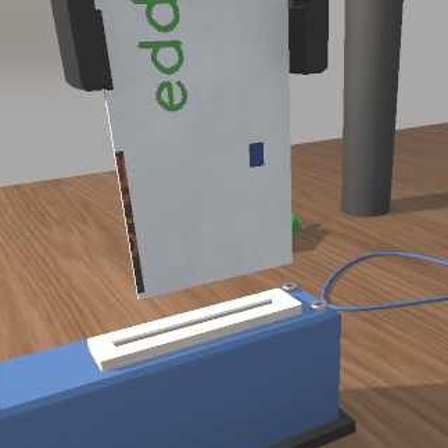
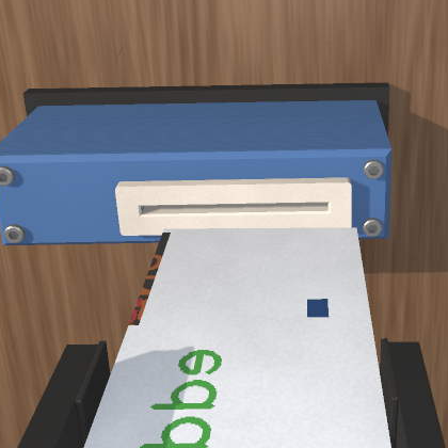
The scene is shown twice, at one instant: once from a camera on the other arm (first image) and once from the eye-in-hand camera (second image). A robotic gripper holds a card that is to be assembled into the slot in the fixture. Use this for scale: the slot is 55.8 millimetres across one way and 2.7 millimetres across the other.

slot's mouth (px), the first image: [199, 320]
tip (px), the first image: [219, 280]
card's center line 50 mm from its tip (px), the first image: [205, 114]
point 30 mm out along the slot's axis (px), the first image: [190, 231]
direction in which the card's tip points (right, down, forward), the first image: [0.04, 0.88, 0.48]
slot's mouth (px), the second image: [234, 209]
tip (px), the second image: [260, 229]
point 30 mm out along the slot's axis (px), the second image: [224, 264]
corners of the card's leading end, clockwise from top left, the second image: [169, 228], [351, 227], [351, 230], [169, 231]
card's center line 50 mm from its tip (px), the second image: [248, 345]
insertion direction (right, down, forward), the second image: [-0.01, -0.36, 0.93]
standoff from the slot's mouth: 12.2 mm
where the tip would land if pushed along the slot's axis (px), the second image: [262, 208]
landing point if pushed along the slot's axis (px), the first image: [222, 314]
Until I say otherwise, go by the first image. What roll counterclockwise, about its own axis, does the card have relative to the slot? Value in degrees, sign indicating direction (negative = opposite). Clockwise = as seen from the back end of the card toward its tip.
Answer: -1
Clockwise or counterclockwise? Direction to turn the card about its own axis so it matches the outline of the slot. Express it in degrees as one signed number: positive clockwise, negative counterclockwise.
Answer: -1
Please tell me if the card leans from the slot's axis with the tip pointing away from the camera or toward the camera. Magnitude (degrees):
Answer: 0°
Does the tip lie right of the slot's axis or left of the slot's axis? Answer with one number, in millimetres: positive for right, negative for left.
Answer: 7.7
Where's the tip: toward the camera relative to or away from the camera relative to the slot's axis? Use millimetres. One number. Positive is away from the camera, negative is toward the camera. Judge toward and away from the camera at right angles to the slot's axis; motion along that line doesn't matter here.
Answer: 3.2
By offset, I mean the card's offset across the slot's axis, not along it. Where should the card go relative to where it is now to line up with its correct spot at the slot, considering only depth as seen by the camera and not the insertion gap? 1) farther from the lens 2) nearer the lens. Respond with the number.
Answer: 2
